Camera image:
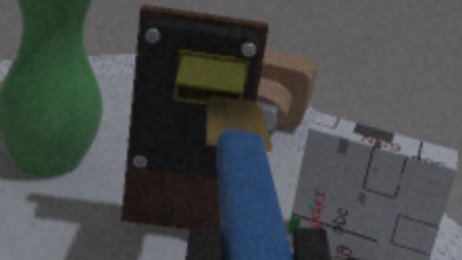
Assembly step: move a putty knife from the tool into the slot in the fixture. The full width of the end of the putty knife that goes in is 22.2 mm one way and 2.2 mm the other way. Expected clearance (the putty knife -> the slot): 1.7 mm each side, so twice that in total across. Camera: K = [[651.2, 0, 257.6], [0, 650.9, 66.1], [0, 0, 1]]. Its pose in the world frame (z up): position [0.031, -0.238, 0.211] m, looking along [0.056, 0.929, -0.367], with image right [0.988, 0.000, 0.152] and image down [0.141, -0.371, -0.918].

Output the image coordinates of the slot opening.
(208, 95)
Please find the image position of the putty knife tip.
(232, 99)
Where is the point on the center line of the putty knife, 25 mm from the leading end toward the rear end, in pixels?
(235, 120)
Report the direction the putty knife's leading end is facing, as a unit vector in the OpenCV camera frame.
[-0.09, -0.27, 0.96]
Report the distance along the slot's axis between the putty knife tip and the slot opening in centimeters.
0.20 cm
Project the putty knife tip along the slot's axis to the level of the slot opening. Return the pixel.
(232, 97)
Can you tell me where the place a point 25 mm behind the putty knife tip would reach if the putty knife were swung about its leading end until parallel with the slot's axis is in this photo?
(230, 127)
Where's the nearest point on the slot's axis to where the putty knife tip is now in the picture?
(207, 97)
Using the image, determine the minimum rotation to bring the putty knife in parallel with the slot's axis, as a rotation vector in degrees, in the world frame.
[7, 0, -4]
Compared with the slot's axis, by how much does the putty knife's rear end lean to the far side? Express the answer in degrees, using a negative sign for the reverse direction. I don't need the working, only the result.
-7
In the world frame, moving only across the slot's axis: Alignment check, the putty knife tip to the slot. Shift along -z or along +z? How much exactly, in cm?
-z, 0.08 cm
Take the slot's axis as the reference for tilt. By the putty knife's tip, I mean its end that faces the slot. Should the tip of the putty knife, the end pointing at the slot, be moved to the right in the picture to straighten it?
Yes
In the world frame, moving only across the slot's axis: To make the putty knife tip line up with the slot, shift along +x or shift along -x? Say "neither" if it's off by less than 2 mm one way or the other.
-x
